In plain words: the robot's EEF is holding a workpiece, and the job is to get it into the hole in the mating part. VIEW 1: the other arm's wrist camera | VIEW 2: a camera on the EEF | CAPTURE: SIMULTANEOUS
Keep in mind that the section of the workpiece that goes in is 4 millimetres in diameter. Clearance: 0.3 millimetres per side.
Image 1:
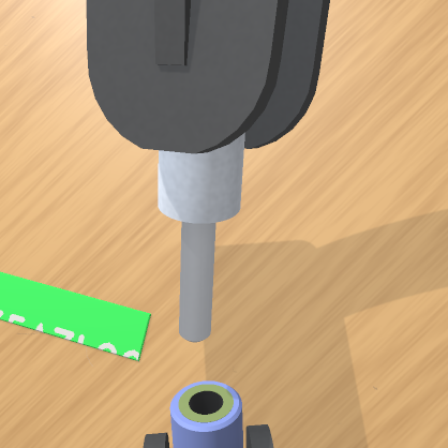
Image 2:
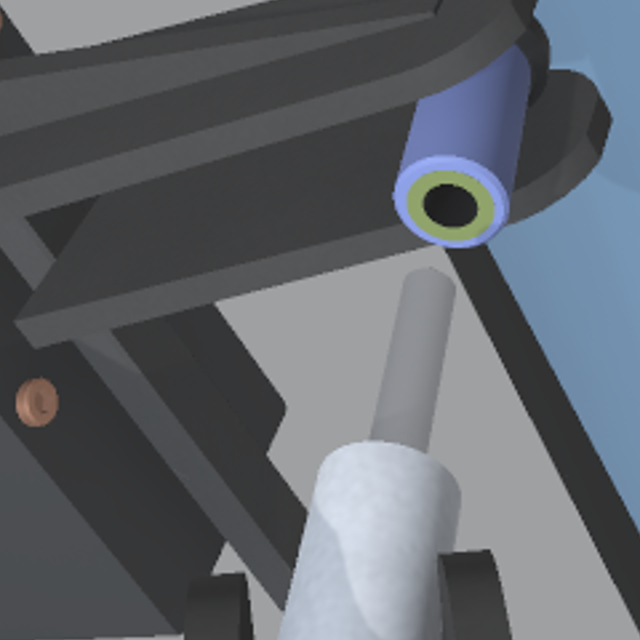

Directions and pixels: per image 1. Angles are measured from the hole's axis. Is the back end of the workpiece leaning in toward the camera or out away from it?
toward
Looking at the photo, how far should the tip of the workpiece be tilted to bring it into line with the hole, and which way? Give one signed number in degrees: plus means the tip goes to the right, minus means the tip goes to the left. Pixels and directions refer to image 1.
4.5°
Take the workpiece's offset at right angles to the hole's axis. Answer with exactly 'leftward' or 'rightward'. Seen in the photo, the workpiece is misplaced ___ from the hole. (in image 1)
leftward
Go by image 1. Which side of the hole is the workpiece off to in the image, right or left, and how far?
Left, 1 mm
